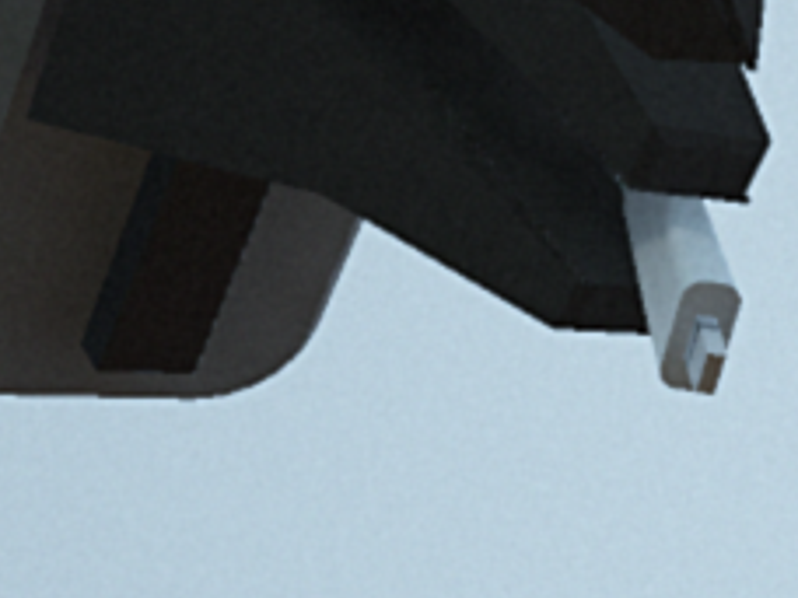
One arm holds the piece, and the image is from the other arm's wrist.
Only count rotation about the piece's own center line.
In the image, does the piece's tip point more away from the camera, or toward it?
toward
